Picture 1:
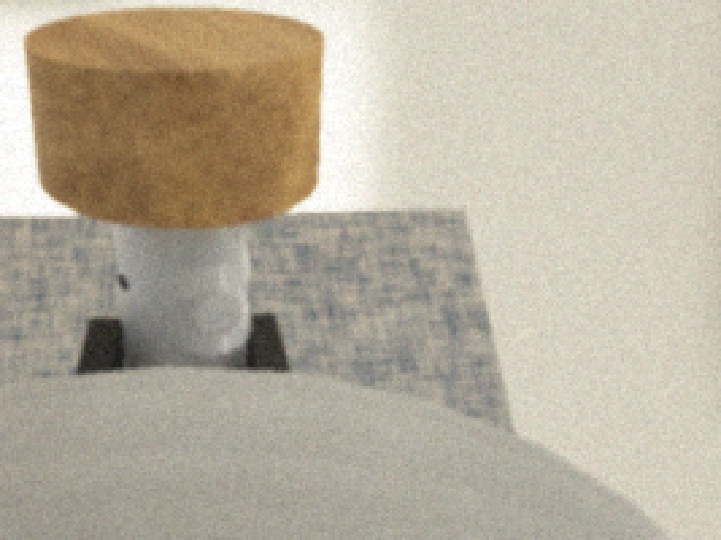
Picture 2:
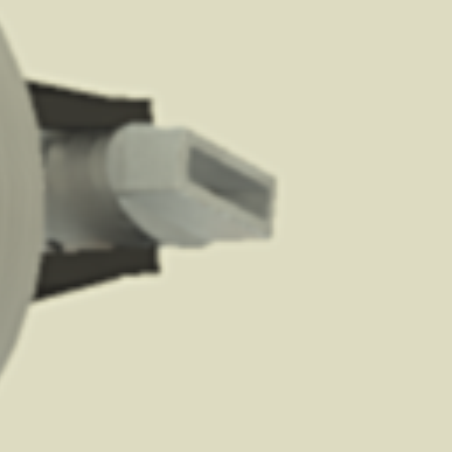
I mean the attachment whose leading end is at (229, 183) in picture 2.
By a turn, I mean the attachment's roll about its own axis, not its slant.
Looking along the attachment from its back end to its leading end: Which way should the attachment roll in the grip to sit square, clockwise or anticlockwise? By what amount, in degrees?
Clockwise, 16 degrees
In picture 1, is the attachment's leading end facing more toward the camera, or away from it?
Away
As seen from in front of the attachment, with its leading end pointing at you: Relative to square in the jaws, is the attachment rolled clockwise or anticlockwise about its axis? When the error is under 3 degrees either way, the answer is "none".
Clockwise
